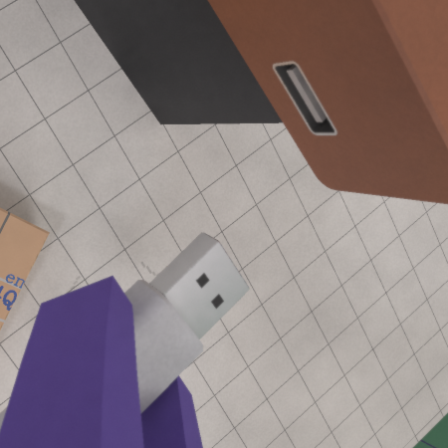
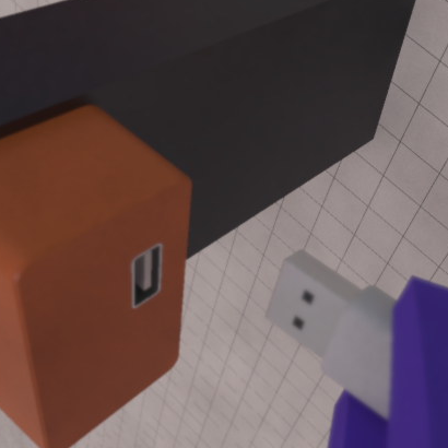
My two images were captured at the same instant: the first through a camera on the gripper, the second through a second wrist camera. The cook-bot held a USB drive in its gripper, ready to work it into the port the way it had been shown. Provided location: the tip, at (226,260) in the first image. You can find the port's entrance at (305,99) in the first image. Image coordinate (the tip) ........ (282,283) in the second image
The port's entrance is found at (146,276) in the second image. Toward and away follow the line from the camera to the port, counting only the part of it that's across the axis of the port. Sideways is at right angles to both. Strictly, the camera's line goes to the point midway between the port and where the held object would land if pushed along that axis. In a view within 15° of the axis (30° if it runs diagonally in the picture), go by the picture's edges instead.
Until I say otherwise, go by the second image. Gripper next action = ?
Tilt the USB drive's rear end 3° toward the bottom of the picture, pivoting on its tip. Twist it 12° anticlockwise, as seen from its rear end. Move the USB drive 12.6 mm toward the bottom of the picture and 8.7 mm further from the camera. Then slide it straight in.
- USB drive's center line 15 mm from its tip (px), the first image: (159,326)
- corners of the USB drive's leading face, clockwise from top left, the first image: (202,230), (219,240), (251,289), (233,278)
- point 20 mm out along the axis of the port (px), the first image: (212,186)
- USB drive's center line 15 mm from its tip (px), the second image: (361,338)
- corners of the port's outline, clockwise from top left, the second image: (133,259), (159,244), (158,291), (134,307)
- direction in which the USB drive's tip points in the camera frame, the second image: [-0.82, -0.52, 0.25]
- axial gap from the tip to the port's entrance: 22.6 mm
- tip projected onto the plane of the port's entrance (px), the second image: (179,201)
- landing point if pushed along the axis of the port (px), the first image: (319,168)
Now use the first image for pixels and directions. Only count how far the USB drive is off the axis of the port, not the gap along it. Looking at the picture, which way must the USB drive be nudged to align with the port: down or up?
Up
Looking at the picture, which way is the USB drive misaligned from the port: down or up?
Down
